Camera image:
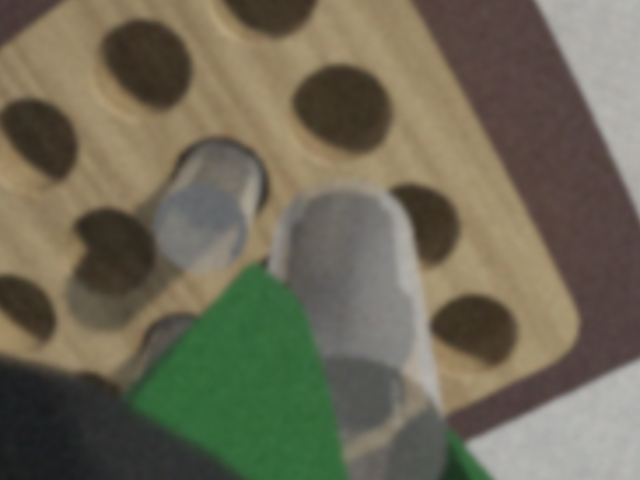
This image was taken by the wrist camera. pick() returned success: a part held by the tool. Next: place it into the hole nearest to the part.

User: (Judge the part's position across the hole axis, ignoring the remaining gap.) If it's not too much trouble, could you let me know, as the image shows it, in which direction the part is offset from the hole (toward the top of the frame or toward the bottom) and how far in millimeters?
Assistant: Toward the top of the frame, 1.5 mm

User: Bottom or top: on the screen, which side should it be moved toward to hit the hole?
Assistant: bottom
